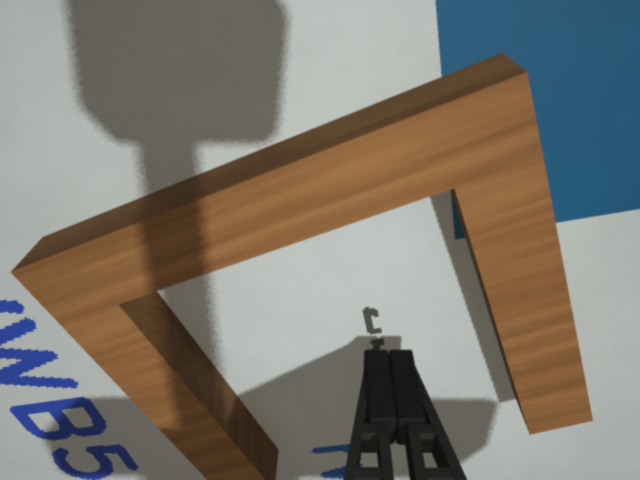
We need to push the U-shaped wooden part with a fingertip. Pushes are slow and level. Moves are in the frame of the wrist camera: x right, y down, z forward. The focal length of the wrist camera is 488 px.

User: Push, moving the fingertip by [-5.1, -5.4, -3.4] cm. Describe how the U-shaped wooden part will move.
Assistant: It slides along with almost no turn.
